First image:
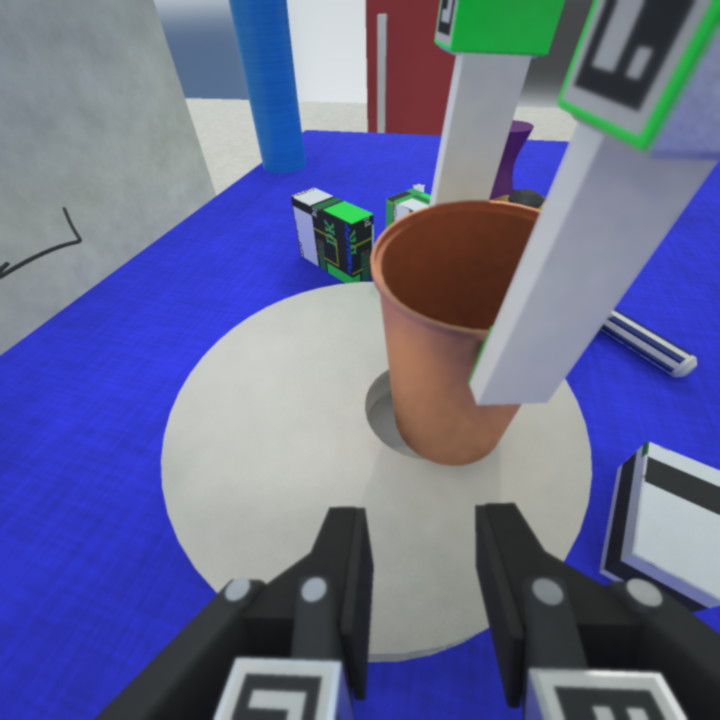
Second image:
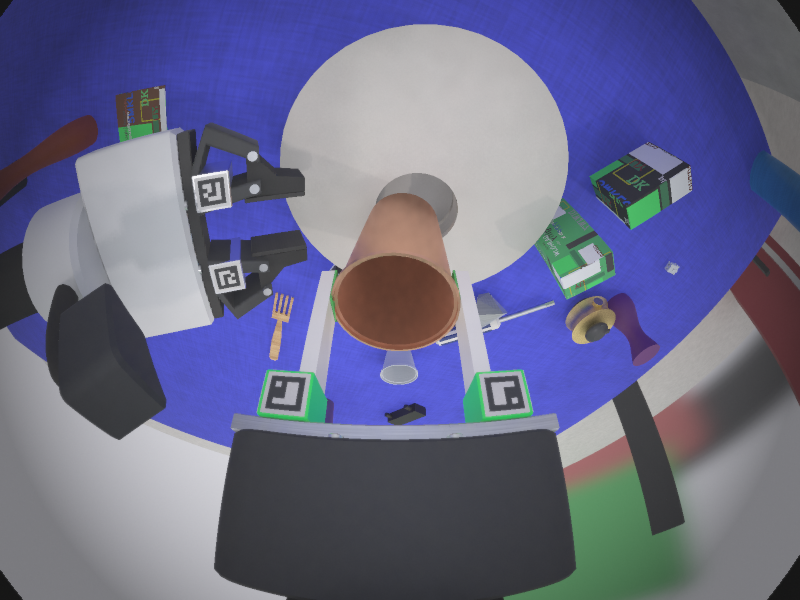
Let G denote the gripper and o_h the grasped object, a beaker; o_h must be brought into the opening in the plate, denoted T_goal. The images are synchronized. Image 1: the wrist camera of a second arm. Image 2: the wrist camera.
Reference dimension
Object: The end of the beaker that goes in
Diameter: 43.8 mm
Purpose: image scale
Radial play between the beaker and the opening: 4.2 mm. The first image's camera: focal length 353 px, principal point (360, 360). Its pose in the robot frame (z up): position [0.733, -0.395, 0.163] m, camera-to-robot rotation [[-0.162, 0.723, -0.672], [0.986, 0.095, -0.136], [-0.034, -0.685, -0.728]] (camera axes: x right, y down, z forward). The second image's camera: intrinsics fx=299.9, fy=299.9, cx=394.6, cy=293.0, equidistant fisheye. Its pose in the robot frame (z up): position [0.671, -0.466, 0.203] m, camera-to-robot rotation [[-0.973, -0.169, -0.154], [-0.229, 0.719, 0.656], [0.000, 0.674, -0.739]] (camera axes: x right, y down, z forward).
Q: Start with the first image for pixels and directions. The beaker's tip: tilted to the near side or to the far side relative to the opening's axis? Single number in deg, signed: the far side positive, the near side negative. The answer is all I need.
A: 5

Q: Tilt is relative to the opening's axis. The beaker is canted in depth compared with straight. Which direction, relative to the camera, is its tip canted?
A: Away from the camera

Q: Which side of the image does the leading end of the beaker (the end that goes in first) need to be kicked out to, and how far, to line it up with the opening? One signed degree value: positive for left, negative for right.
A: 2°

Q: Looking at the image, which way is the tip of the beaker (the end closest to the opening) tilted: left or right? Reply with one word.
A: right

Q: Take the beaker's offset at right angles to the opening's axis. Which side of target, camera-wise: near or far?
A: Near.

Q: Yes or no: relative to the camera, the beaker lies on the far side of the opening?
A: No
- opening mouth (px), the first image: (424, 405)
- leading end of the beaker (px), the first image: (447, 415)
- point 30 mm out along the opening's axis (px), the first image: (431, 358)
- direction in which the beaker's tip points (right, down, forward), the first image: [0.09, 0.63, 0.77]
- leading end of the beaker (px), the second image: (403, 225)
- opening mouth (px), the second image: (416, 212)
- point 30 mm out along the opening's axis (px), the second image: (419, 237)
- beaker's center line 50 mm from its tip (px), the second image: (398, 271)
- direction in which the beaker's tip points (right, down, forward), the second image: [0.06, -0.63, 0.78]
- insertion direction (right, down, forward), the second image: [0.00, -0.67, 0.74]
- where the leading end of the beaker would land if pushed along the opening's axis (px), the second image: (402, 222)
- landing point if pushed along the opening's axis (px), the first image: (446, 420)
